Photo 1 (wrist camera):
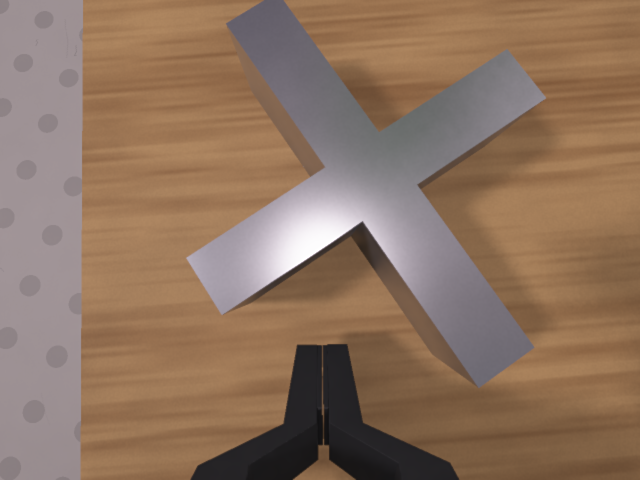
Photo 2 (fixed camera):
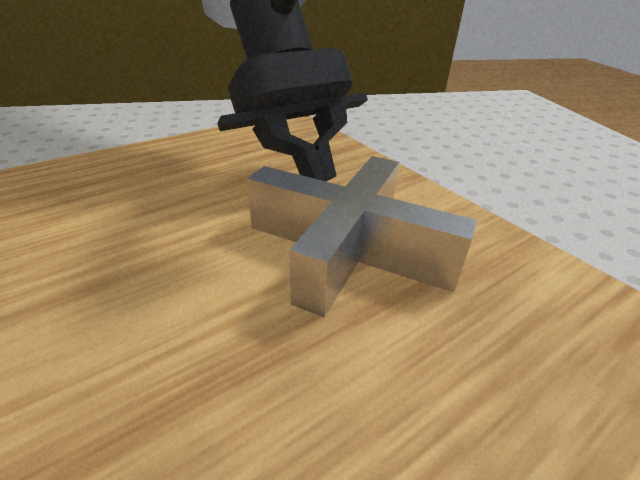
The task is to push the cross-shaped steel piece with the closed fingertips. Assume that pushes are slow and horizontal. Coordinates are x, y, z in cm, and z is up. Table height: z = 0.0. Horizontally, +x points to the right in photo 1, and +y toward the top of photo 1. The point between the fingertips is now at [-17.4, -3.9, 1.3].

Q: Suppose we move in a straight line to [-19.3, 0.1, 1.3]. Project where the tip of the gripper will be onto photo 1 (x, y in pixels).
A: [265, 241]

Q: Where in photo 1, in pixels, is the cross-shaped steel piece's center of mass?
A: [362, 192]

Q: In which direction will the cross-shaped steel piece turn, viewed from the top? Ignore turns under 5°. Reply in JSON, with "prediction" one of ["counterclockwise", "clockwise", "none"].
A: {"prediction": "clockwise"}

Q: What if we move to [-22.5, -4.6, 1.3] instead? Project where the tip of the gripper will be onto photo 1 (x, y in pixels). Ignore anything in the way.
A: [162, 387]

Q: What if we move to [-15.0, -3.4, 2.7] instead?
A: [407, 359]

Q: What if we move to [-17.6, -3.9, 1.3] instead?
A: [316, 364]
